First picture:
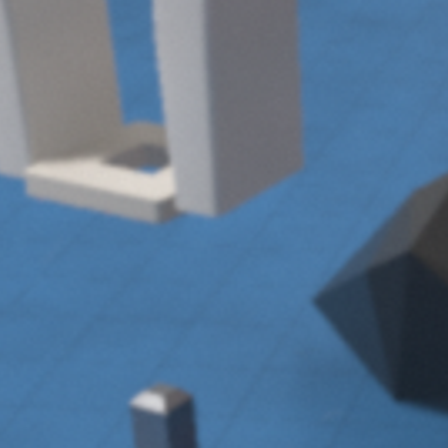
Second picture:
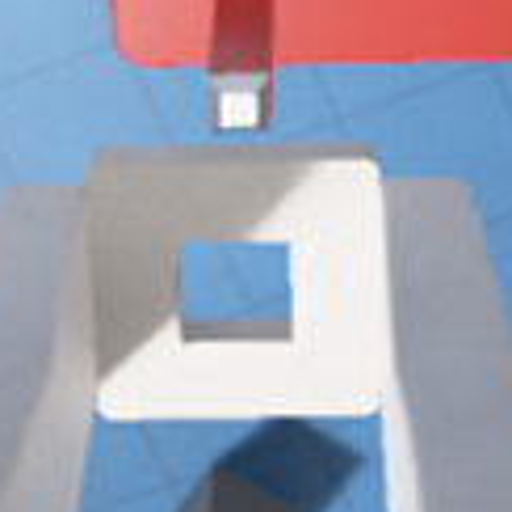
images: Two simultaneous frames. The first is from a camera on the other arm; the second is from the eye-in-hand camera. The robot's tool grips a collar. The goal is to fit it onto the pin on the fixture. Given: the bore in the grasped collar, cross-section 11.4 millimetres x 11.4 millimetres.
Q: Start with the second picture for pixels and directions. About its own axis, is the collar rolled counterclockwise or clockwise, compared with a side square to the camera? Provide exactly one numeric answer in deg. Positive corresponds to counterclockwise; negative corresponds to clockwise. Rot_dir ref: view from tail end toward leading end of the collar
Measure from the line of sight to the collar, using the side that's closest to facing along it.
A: 4

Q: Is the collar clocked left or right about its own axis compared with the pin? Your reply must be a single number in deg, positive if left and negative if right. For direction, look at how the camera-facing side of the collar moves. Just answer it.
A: 0

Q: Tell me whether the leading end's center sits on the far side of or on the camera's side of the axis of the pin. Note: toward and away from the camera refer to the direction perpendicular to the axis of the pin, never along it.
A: camera's side

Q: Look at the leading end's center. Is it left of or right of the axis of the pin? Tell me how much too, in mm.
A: right, 0.8 mm
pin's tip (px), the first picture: (160, 389)
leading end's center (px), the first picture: (150, 182)
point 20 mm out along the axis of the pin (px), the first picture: (149, 279)
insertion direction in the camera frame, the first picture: [0.04, 0.93, 0.38]
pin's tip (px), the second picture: (238, 110)
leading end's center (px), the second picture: (236, 269)
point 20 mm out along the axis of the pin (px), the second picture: (233, 196)
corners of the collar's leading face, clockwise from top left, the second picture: (87, 145), (375, 139), (378, 388), (103, 393)
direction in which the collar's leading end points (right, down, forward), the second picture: [0.01, -0.30, 0.95]
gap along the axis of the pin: 36.6 mm
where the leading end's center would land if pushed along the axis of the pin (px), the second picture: (245, 99)
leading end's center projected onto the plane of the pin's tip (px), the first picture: (170, 387)
